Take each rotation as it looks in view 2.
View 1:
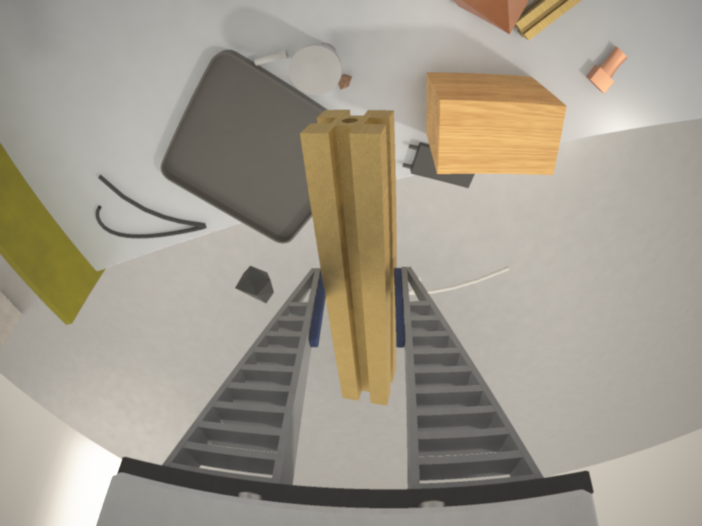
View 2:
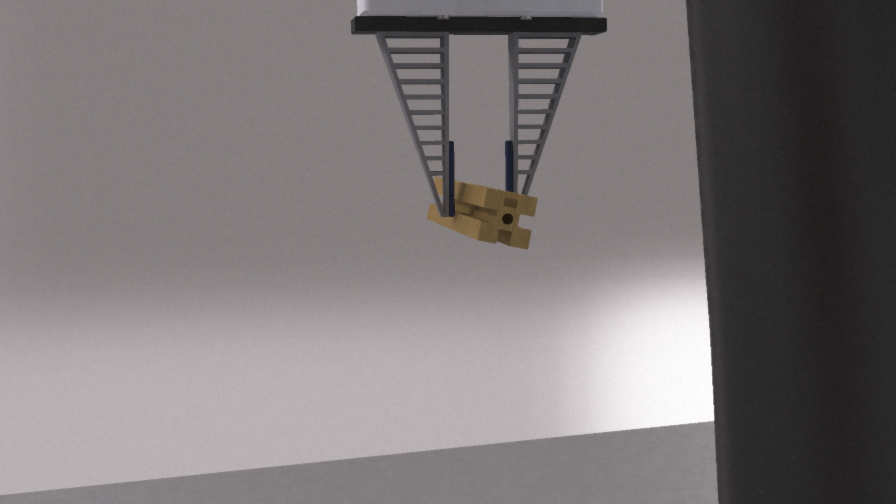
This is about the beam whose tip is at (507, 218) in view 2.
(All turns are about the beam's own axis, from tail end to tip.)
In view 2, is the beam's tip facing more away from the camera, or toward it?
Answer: Toward
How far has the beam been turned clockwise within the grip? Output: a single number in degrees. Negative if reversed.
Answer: +12
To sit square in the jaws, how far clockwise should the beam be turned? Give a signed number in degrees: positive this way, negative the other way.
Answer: -12
